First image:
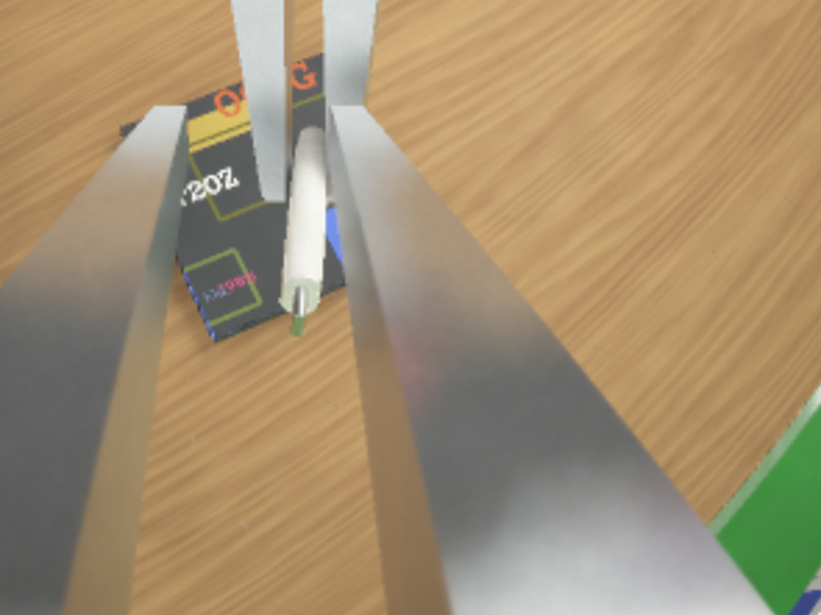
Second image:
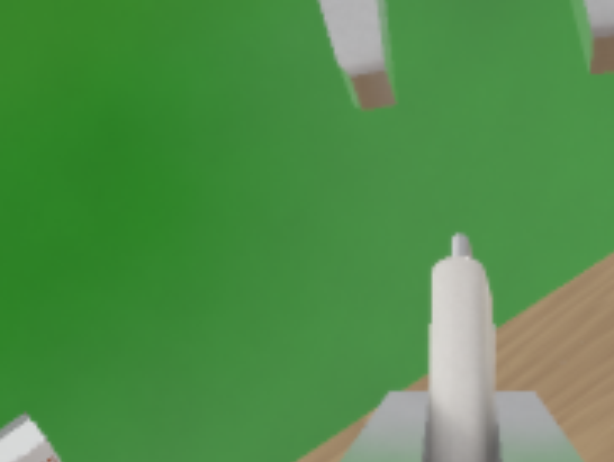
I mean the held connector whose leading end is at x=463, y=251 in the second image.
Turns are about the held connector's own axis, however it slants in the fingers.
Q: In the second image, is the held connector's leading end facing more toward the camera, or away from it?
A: away
